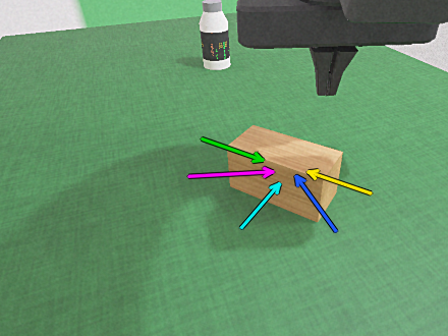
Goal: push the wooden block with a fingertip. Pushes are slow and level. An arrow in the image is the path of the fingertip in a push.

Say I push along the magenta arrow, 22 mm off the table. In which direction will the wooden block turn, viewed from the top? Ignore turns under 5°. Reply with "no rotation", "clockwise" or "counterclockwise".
clockwise
